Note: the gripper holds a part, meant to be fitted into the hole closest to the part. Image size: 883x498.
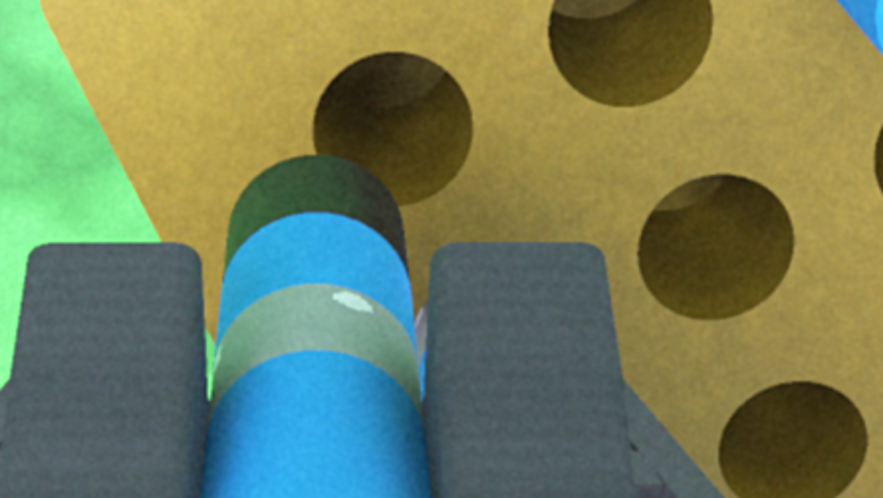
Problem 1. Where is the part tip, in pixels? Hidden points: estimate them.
[315, 237]
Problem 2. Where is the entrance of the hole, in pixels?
[392, 130]
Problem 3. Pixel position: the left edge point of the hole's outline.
[312, 135]
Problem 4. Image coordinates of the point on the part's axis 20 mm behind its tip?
[315, 379]
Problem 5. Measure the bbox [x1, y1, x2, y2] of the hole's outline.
[312, 51, 473, 206]
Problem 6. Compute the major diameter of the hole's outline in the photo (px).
161
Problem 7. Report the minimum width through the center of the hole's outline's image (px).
154
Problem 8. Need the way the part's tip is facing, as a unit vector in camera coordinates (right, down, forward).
[0.00, -0.48, 0.88]
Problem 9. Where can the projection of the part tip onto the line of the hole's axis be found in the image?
[404, 242]
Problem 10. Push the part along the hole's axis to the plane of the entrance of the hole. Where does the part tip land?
[315, 126]
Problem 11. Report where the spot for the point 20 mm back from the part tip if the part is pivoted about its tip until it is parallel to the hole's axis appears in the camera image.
[315, 379]
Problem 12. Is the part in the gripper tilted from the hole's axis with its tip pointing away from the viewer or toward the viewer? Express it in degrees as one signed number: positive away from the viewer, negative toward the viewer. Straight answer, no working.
0.0
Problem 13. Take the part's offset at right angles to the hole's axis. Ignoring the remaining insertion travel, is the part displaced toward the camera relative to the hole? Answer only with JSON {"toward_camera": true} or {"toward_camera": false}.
{"toward_camera": true}
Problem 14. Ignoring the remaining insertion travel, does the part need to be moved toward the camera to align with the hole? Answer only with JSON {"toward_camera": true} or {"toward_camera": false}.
{"toward_camera": false}
